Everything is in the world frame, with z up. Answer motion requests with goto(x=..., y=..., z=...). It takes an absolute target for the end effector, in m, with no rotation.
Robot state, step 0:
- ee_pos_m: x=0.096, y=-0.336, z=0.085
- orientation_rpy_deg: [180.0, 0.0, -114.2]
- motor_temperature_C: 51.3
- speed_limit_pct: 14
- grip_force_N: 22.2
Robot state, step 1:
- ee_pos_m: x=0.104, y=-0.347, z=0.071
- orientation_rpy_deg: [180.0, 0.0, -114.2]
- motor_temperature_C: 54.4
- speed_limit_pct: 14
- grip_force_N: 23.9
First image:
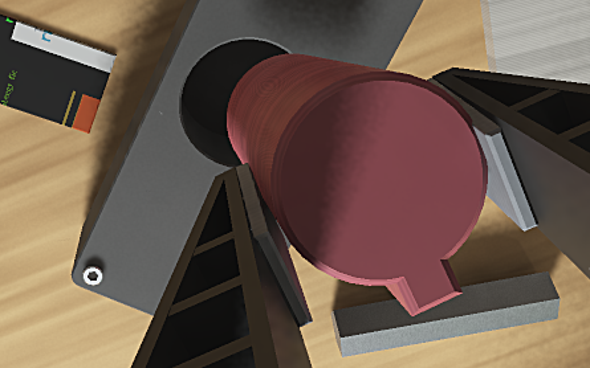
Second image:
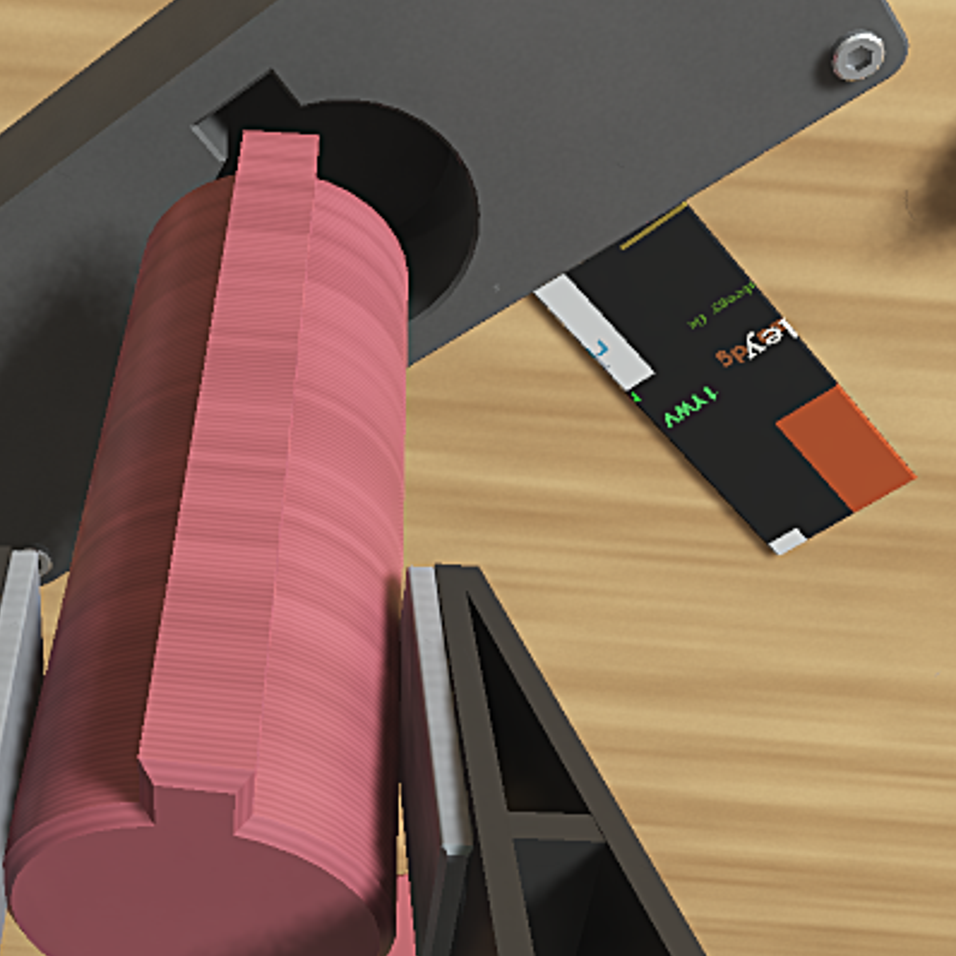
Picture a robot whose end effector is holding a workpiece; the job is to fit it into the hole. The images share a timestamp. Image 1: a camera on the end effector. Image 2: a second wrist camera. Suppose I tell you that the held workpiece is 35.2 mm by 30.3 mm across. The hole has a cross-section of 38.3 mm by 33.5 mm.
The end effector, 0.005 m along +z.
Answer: goto(x=0.104, y=-0.347, z=0.076)
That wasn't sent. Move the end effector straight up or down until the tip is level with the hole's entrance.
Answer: goto(x=0.104, y=-0.347, z=0.054)
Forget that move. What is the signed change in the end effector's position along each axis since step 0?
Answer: x=0.008, y=-0.011, z=-0.014
